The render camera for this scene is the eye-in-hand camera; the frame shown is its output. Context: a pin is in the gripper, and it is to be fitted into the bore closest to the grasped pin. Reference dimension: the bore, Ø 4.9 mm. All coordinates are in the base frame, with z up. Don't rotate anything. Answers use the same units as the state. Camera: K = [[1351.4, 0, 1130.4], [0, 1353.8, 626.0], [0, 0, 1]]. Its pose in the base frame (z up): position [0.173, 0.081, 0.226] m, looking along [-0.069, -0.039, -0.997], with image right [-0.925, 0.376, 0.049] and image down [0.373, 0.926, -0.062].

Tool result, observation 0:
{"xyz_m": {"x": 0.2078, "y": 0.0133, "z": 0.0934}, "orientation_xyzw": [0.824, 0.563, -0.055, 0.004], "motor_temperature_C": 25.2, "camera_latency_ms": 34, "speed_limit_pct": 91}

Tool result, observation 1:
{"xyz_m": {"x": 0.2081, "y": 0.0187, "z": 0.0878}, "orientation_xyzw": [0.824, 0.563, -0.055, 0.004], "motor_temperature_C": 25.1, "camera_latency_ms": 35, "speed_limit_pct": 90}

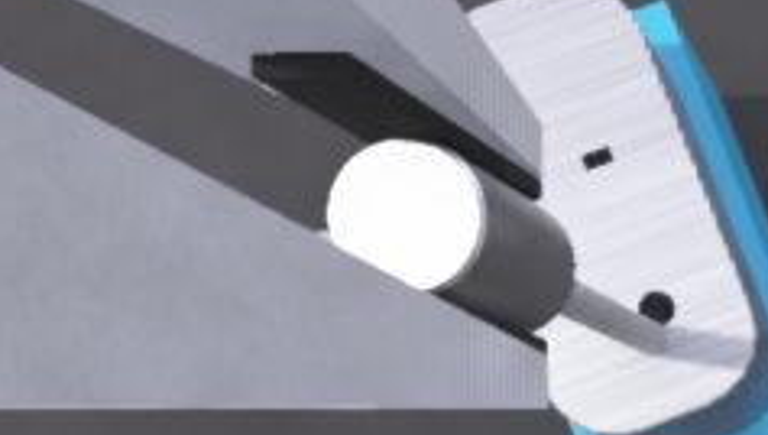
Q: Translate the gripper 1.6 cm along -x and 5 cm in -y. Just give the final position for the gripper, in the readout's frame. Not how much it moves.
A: {"x": 0.1921, "y": -0.0313, "z": 0.0878}
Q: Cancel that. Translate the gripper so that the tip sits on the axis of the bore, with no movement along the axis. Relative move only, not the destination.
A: {"x": -0.0020, "y": -0.0036, "z": 0.0000}
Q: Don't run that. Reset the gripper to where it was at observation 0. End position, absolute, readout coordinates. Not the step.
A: {"x": 0.2078, "y": 0.0133, "z": 0.0934}
